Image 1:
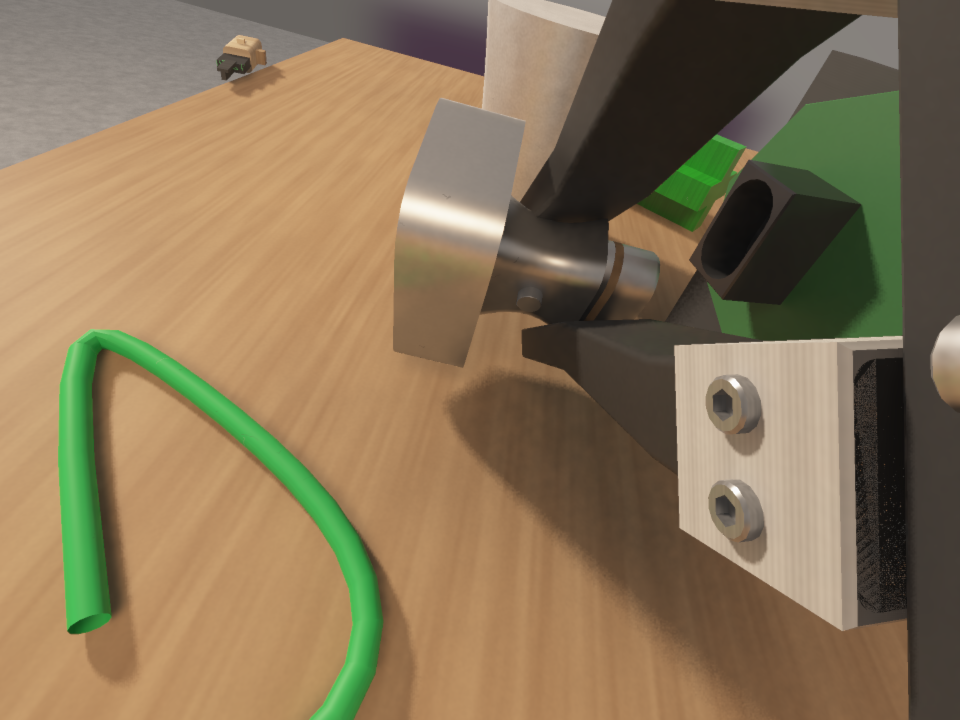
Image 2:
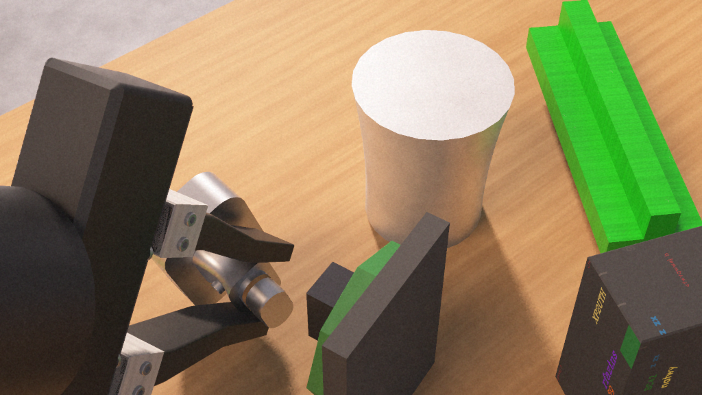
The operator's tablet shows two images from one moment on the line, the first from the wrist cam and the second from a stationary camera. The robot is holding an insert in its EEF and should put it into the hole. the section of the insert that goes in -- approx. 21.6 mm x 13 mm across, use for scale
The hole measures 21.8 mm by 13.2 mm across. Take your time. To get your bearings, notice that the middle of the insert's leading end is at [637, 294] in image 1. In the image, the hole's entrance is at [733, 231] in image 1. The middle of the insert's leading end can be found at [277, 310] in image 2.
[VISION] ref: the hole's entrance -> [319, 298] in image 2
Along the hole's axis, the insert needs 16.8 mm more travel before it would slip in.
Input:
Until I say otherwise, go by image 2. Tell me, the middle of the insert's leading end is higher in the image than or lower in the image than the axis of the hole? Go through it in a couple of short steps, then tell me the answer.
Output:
Tip at [277, 310], hole at [319, 298]
Gap along the axis ≈ 16.8 mm
Pushed straight in, it lands at [316, 331]
Its miss has a component of 30.4 px toward the bottom of the picture
Scale that way ≈ 2.88 px/mm
Offset = 30.4 / 2.88 = 10.6 mm
So: Lower

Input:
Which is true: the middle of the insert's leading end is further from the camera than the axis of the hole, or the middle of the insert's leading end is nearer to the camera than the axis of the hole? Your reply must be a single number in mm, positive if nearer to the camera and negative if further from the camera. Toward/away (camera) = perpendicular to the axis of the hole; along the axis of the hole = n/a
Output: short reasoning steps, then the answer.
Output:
Image 2: tip at [277, 310], hole at [319, 298]
Image 1: tip at [637, 294], hole at [733, 231]
Let g be the gap along the axis, d the offset away from image 2's camera, and s the offset downward in image 2
s ≈ 10.6 mm
In image 2 it looks 11.5 mm out along the axis: 0.94 g - 0.34 d + 0.01 s = 11.5
In image 1 it looks 15.4 mm out along the axis: 0.75 g + 0.53 d - 0.38 s = 15.4
Solving: g = 16.8 mm, d = 12.9 mm
So: -12.9

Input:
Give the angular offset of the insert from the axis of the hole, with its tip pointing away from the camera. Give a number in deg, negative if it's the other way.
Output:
-7

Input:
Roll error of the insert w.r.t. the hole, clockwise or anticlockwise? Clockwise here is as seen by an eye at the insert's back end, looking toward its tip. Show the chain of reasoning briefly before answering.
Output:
Across its tip, its midline runs from [264, 322] to [289, 298]
Matched to the hole, that would run from [264, 319] to [290, 301]
So it's rolled about 18° clockwise
So: Clockwise

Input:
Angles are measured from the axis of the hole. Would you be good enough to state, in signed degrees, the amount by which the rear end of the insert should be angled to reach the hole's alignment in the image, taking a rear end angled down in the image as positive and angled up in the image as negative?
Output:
+13°

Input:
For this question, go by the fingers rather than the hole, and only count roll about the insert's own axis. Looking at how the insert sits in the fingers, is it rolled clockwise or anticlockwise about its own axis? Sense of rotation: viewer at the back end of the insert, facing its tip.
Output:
Anticlockwise
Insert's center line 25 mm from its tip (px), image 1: [530, 267]
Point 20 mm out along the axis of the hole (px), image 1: [652, 220]
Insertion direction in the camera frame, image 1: [0.97, 0.04, 0.25]
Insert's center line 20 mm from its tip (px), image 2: [242, 277]
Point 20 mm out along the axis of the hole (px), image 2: [272, 273]
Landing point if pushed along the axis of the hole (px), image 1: [700, 299]
